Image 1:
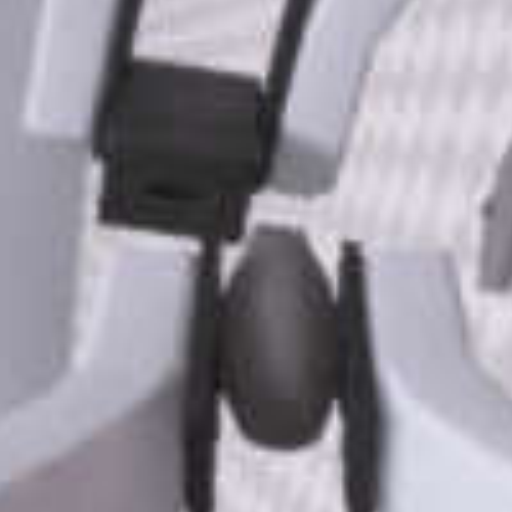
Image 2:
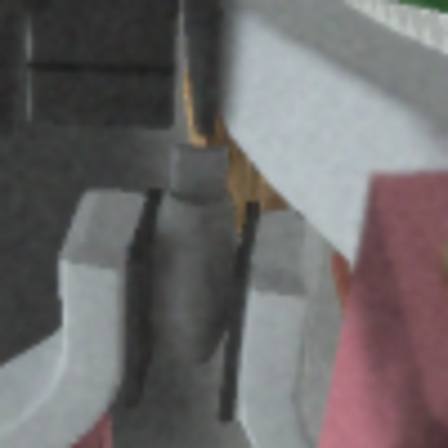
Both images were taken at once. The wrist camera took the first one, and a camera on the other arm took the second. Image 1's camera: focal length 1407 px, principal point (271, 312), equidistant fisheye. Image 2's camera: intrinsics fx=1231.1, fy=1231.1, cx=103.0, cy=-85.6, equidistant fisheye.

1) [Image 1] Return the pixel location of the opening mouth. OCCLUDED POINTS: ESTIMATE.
(175, 195)
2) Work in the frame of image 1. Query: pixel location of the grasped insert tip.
(280, 230)
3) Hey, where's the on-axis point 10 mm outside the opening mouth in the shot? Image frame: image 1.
(166, 246)
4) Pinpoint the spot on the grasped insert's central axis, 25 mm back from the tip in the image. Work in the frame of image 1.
(279, 386)
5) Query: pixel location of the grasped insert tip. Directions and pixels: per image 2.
(200, 148)
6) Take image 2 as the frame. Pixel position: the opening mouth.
(103, 102)
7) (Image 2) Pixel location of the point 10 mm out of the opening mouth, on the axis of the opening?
(103, 181)
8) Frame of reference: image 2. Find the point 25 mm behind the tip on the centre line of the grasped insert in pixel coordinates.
(189, 322)
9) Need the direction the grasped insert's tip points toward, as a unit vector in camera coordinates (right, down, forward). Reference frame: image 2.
[0.00, -0.88, -0.47]
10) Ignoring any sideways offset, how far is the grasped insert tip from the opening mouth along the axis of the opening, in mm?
4.8 mm
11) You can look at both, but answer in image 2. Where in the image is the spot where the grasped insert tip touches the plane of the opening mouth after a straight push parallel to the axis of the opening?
(202, 108)
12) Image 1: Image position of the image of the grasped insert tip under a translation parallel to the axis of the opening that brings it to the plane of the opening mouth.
(280, 207)
